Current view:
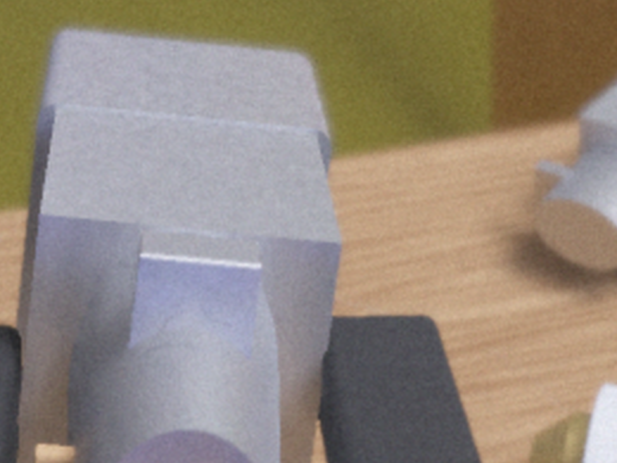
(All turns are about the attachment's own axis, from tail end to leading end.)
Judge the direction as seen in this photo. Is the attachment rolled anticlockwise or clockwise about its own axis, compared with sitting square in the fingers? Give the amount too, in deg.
7° clockwise
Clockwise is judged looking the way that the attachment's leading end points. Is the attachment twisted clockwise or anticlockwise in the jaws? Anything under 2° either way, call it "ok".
Clockwise
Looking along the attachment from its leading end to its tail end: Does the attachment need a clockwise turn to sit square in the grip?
Yes
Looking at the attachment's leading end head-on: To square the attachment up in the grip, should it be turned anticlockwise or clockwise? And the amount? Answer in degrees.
7° clockwise
